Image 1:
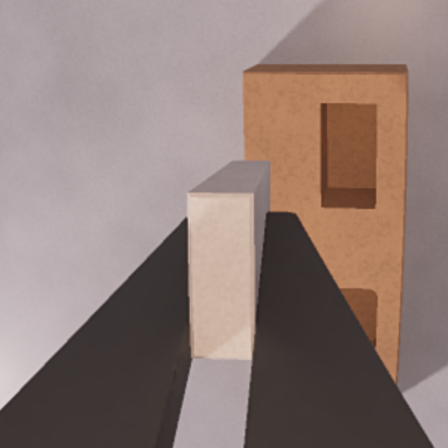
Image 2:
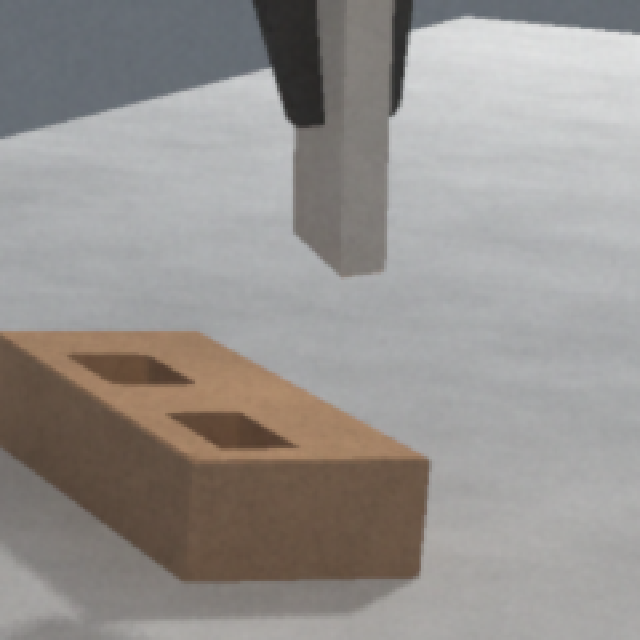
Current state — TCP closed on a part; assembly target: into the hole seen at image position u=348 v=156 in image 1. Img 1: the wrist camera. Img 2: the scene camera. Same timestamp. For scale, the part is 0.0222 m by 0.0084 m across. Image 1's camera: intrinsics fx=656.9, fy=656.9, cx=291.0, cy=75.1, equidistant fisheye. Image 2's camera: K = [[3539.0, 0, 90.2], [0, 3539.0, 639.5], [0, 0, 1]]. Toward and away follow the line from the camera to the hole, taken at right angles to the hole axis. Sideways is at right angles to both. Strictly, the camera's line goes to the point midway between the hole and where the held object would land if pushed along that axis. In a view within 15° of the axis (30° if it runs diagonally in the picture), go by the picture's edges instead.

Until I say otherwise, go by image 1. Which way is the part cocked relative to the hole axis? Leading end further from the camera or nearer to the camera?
Further

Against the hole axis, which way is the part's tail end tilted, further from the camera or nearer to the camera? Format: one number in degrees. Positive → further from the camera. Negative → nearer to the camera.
-13

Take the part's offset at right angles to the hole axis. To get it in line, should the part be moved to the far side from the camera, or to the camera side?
To the camera side, 13 mm.
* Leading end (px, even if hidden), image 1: x=251, y=209
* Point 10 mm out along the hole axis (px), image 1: x=346, y=166
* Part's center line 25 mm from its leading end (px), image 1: x=243, y=227
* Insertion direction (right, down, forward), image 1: [0.15, -0.12, 0.98]
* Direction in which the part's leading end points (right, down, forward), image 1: [0.00, 0.06, 1.00]
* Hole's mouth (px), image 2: x=230, y=430
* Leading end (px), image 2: x=338, y=253
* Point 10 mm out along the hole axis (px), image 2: x=235, y=373
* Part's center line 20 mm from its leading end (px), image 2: x=340, y=145
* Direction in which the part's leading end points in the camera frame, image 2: [0.01, 0.88, 0.47]
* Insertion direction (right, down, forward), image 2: [-0.07, 0.96, 0.27]
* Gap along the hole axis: 30 mm
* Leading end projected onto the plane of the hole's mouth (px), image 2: x=324, y=423
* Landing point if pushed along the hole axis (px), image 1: x=274, y=174

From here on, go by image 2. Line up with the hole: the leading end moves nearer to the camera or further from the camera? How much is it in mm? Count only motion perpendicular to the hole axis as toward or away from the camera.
12 mm nearer

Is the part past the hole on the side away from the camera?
Yes
